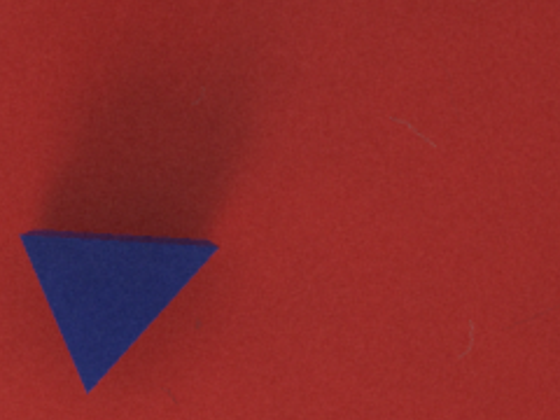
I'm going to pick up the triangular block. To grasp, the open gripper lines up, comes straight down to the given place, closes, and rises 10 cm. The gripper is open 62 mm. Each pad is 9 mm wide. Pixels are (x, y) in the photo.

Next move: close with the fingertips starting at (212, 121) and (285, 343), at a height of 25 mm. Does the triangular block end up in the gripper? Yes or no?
No
